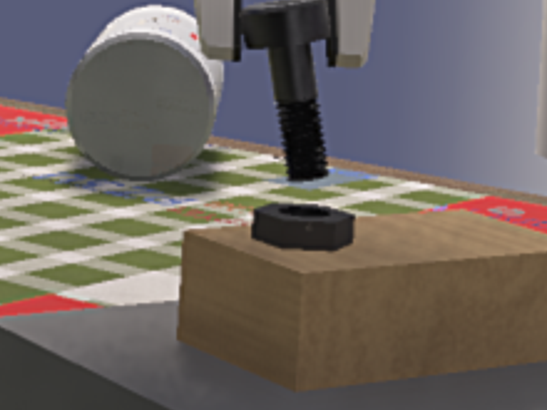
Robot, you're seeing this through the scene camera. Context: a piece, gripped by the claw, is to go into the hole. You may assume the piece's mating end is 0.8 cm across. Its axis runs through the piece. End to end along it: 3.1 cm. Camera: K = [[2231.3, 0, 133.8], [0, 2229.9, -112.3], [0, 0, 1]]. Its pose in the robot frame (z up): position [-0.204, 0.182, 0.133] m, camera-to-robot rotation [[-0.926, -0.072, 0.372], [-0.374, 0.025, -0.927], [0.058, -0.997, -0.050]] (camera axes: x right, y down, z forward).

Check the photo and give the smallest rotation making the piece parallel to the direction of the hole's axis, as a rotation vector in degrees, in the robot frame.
[3, -11, 0]
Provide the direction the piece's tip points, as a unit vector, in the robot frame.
[-0.20, -0.05, -0.98]
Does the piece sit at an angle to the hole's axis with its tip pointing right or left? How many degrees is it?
Right, 12 degrees
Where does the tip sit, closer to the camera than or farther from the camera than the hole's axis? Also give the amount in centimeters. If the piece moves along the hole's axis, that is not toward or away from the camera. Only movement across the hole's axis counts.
Hard to tell from this view: somewhere between 0.50 cm closer and 0.50 cm farther. I'd look again from closer, or from another side.
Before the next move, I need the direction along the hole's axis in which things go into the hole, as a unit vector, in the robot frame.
[0.00, 0.00, -1.00]
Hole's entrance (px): x=303, y=212
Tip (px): x=308, y=177
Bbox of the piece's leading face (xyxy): [286, 173, 330, 182]
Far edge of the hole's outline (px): x=304, y=207
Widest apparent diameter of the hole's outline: 54 px
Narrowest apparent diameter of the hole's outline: 10 px
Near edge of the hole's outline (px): x=303, y=217
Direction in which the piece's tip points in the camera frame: [0.15, 0.99, 0.03]
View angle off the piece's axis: 81 degrees
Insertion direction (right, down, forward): [-0.06, 1.00, 0.05]
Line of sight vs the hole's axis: 79 degrees
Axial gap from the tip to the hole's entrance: 0.59 cm
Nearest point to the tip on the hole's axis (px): x=306, y=178
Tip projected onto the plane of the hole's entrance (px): x=306, y=211
